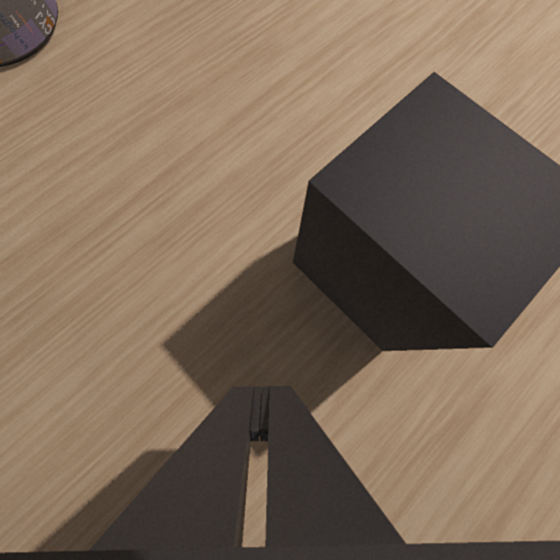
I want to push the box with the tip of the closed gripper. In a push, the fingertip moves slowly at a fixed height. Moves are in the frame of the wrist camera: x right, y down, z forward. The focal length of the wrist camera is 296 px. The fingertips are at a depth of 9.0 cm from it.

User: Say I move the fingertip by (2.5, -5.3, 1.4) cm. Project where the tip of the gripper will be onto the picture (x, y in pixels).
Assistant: (337, 225)

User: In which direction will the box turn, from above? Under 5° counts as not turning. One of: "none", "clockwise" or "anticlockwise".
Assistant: clockwise

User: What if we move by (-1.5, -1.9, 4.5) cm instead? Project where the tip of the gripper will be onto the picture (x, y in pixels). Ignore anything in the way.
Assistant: (234, 312)

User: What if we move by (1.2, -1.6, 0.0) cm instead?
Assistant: (301, 339)

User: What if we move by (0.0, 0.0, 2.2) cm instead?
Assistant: (265, 369)

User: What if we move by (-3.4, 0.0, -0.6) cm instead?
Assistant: (139, 399)
